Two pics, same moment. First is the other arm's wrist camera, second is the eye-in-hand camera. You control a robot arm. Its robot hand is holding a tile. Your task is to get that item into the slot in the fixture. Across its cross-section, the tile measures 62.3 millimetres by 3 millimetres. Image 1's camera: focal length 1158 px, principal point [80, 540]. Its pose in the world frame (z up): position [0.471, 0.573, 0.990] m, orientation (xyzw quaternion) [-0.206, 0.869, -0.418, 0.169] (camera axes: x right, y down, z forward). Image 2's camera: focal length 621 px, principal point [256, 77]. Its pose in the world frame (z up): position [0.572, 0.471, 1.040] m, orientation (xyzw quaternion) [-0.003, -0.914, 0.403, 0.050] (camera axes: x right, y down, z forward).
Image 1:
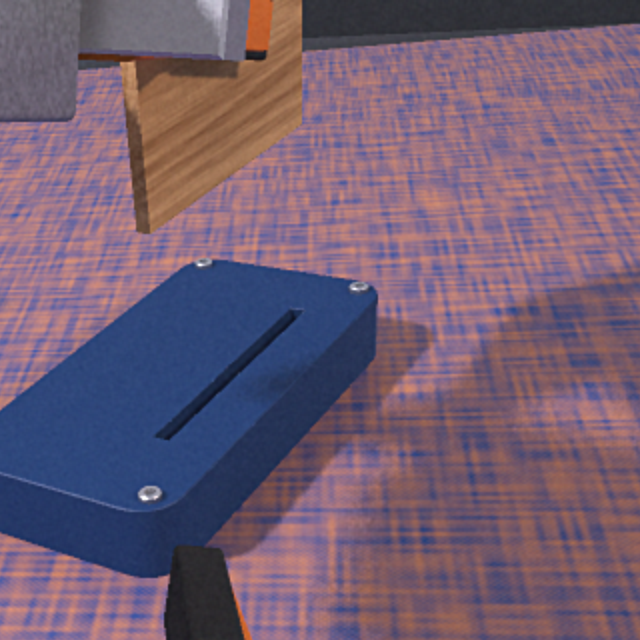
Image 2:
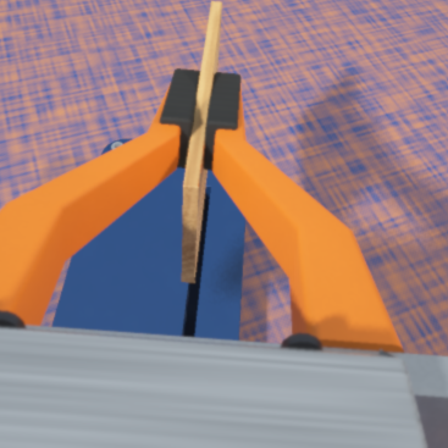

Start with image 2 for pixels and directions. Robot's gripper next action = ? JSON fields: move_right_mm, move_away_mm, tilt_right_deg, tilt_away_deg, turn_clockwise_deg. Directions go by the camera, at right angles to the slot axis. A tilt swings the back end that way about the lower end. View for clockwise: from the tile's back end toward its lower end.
{"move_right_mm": -0.1, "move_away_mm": -0.2, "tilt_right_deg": 0, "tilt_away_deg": 0, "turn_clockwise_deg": 0}
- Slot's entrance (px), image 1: [234, 368]
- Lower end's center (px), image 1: [226, 174]
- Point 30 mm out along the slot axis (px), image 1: [228, 241]
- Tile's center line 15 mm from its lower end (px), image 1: [222, 98]
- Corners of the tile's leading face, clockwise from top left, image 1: [136, 233], [289, 123], [302, 124], [150, 235]
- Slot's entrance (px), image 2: [196, 265]
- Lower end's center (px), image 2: [201, 177]
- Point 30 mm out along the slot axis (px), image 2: [199, 209]
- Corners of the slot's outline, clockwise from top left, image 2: [200, 185], [211, 186], [191, 366], [178, 365]
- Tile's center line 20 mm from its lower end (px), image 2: [203, 126]
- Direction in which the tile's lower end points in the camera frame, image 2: [-0.09, 0.74, 0.67]
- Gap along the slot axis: 44 mm
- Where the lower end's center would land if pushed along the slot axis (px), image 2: [196, 264]
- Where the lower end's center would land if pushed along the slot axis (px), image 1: [235, 368]
